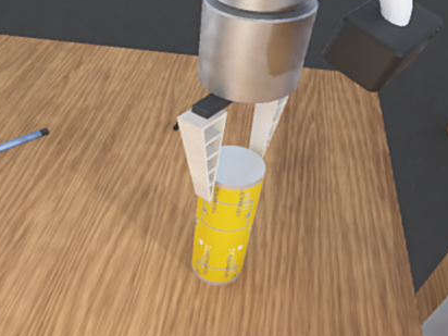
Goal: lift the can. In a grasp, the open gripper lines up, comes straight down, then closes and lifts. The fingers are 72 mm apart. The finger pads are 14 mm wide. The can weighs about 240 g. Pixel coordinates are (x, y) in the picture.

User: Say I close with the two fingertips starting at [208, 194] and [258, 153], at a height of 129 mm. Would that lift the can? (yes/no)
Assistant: yes
